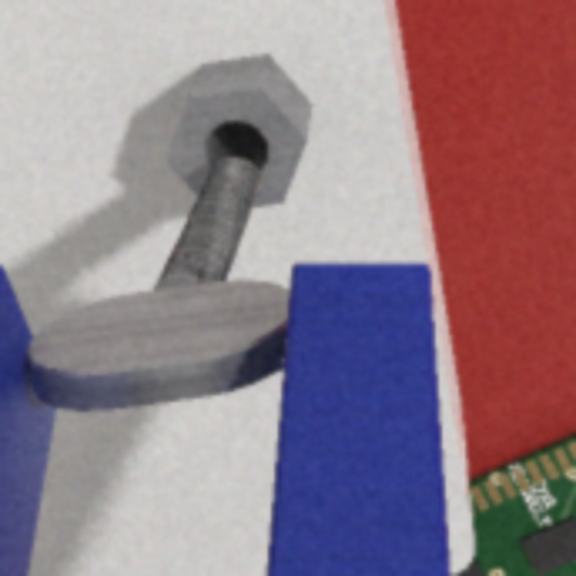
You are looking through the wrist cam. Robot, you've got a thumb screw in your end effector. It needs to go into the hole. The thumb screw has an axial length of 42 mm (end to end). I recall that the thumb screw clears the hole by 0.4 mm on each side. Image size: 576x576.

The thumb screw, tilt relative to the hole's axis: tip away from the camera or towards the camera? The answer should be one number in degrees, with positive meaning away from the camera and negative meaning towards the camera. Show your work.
If it were straight, the thumb screw would be seen about 20° from end-on
It's seen about 21° from end-on
Its rear end leans 21 - 20 = 1° away from the camera, so its tip points towards the camera
Final answer: -1

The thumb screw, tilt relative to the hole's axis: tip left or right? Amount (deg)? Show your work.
Tip at [234, 181]
30 mm back along its center line: [178, 314]
If it were straight, that would be at [202, 314]
The difference has a component of 23.2 px left
At about 13.47 px/mm, that's 23.2 / 13.47 = 1.7 mm
Its rear end leans asin(1.7 / 30) = 3° that way, so its tip points right
Final answer: Right, 3 deg

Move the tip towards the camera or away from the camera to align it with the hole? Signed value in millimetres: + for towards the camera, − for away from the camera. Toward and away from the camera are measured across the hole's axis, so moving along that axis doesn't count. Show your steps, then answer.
Tip at [234, 181], hole at [236, 151]
Gap along the axis ≈ 2.4 mm
Pushed straight in, it lands at [237, 172]
Its miss has a component of 20.1 px away from the camera
Scale that way ≈ 10.16 px/mm
Offset = 20.1 / 10.16 = 2.0 mm
Final answer: +2.0
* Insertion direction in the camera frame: [-0.06, -0.35, 0.93]
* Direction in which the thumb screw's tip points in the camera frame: [0.00, -0.35, 0.94]
